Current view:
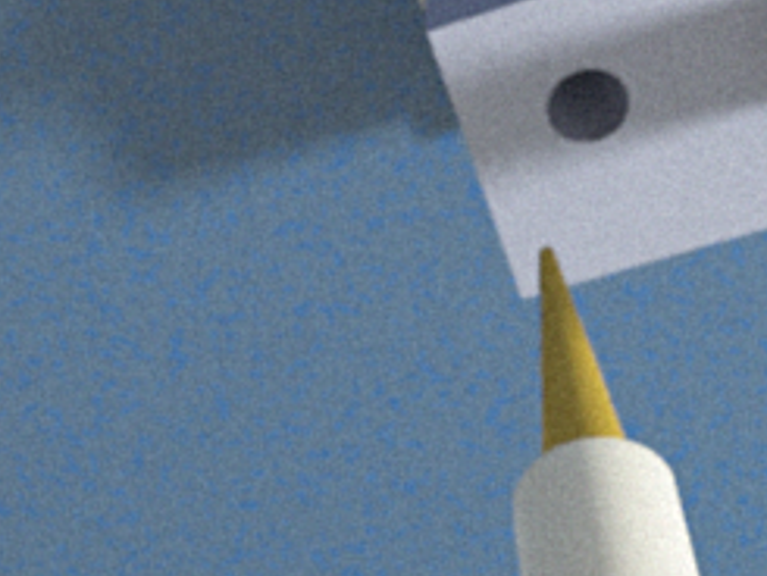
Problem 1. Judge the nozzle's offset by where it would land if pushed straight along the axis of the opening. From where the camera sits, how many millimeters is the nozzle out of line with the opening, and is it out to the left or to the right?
6.8 mm, to the left
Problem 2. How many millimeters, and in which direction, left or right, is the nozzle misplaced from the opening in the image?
6.8 mm, left
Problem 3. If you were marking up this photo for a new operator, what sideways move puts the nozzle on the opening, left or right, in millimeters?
Right, 6.8 mm
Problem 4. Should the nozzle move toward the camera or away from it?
toward
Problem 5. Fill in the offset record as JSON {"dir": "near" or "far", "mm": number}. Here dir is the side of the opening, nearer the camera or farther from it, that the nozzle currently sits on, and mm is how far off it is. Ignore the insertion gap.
{"dir": "far", "mm": 3.7}
